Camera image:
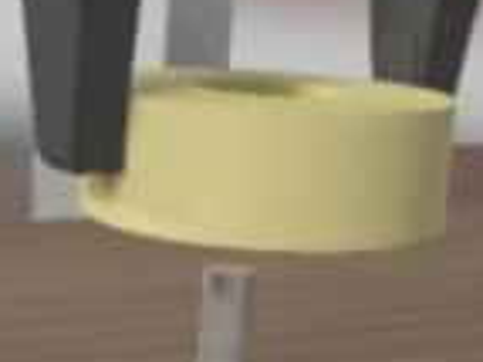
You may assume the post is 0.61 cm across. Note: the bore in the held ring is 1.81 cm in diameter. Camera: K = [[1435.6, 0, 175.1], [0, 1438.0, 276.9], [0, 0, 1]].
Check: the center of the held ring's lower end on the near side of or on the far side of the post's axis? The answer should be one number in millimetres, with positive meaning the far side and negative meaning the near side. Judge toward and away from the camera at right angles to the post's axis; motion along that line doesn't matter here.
-1
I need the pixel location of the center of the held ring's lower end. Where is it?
(260,213)
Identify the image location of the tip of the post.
(229,269)
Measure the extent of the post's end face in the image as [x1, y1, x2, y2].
[204, 263, 255, 275]
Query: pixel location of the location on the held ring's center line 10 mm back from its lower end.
(266,128)
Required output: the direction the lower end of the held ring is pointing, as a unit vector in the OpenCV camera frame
[-0.06, 0.97, 0.23]
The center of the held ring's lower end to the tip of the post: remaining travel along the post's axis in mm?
7 mm
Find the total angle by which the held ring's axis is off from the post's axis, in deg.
0°
